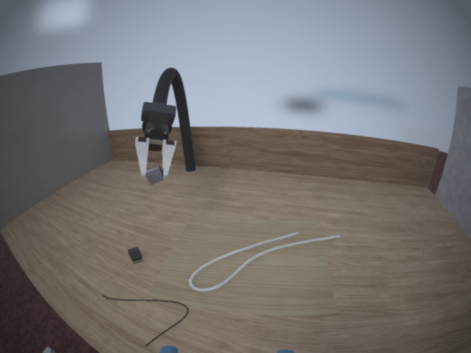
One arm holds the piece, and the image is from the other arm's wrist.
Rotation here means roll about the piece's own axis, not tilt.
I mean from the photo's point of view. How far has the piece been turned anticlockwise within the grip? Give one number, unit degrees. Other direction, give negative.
26

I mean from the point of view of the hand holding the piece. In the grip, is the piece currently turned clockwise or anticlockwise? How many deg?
26° clockwise
